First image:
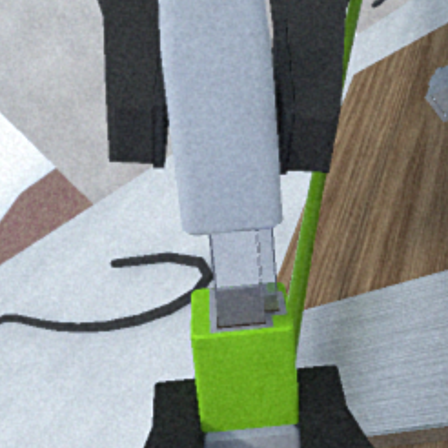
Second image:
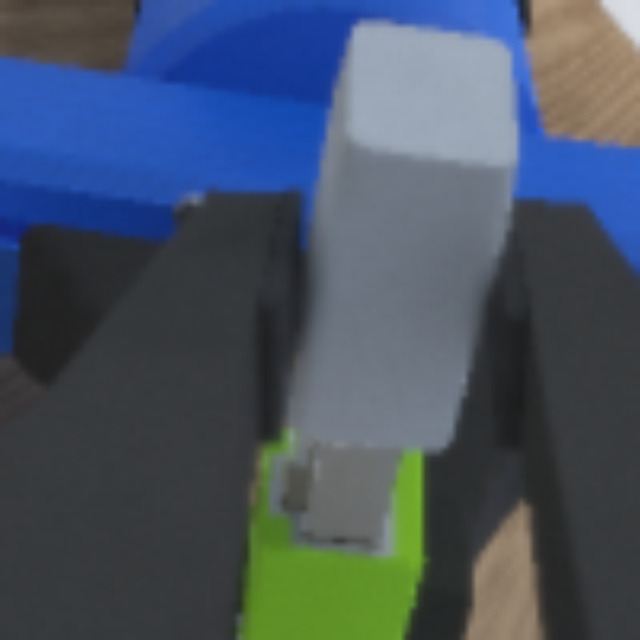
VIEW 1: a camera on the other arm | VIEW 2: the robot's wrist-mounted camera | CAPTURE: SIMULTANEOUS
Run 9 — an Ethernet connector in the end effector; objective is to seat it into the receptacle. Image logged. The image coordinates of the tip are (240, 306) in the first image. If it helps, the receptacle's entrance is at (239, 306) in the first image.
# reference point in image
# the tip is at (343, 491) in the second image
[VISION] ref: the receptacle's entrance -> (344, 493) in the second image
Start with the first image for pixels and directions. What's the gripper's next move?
It's lined up and straight, so slide it straight in.
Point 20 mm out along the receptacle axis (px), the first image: (227, 177)
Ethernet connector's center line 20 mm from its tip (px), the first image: (228, 176)
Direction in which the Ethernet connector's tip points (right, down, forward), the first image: [0.08, 0.93, 0.37]
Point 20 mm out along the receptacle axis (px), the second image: (379, 334)
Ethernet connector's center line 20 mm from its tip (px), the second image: (379, 332)
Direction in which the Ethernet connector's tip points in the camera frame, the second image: [-0.18, 0.84, 0.51]
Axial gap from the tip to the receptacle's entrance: 0.2 mm
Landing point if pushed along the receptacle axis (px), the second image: (343, 492)
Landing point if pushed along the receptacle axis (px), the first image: (240, 307)
